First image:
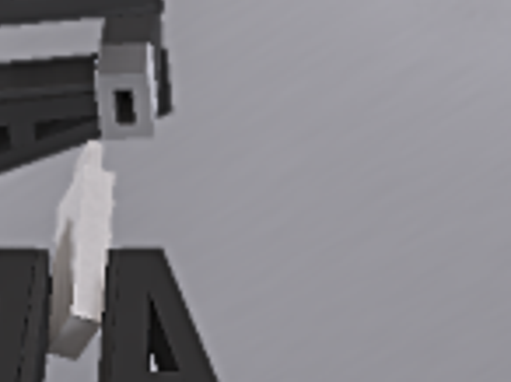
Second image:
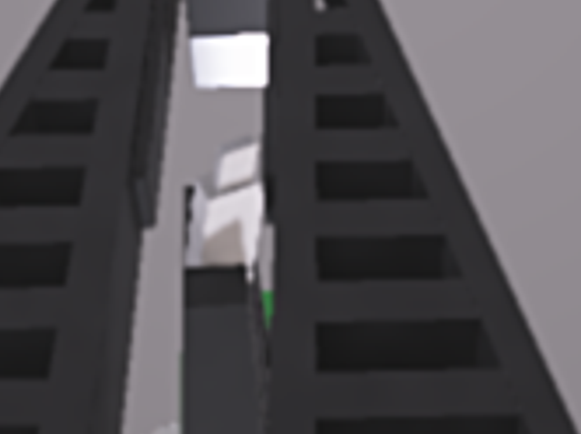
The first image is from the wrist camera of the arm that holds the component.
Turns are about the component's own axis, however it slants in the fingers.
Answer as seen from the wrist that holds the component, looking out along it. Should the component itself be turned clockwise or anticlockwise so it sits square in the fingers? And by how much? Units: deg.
Anticlockwise, 26°
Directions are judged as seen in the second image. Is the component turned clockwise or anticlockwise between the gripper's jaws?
Anticlockwise
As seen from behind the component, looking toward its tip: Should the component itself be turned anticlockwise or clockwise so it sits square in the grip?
Anticlockwise
